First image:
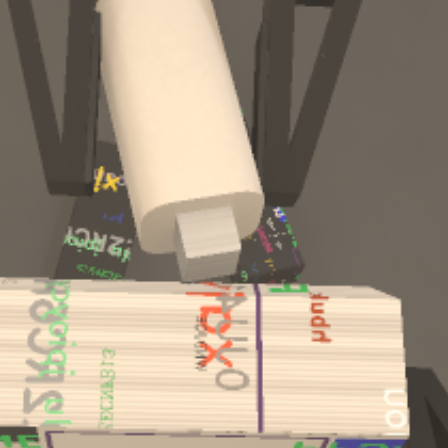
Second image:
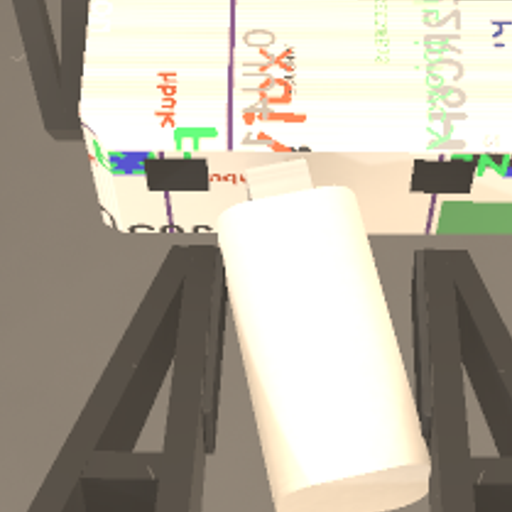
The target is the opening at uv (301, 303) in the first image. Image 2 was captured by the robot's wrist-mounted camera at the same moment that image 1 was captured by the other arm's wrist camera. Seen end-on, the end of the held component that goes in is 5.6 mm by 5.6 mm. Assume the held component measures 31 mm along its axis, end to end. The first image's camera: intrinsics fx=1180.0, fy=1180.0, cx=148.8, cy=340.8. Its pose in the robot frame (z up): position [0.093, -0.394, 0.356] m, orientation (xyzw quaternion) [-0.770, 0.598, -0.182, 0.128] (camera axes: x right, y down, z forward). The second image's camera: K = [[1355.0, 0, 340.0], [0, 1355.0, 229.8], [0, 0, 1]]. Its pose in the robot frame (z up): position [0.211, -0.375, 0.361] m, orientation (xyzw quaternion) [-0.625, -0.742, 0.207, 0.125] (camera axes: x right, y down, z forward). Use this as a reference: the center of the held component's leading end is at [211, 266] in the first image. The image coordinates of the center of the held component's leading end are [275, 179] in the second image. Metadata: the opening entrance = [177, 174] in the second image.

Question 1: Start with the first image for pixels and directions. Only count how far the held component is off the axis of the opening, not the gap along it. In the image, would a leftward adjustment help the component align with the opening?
No
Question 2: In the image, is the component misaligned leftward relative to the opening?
Yes
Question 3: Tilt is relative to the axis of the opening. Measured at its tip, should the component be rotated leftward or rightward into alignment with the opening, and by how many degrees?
Leftward, 12°
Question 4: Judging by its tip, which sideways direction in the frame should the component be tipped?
Left
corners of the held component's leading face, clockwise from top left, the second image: [244, 168], [305, 157], [305, 189], [247, 200]
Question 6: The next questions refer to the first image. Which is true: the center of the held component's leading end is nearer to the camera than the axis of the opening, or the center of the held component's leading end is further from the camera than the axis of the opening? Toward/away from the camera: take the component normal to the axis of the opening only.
nearer
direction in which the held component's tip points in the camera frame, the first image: [0.20, 0.91, -0.38]
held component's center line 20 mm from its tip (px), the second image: [324, 374]
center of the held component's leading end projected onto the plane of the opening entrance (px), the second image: [275, 157]
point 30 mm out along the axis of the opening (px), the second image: [160, 478]
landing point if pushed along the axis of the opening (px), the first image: [211, 287]
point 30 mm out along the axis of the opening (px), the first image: [293, 59]
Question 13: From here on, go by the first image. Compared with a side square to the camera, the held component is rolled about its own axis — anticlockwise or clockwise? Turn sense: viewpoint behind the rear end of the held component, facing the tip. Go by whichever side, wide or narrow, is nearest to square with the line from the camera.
anticlockwise
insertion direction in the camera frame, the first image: [-0.02, 0.92, -0.39]
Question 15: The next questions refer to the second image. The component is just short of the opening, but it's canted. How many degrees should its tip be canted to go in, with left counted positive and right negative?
-12°
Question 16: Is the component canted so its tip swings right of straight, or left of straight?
Left
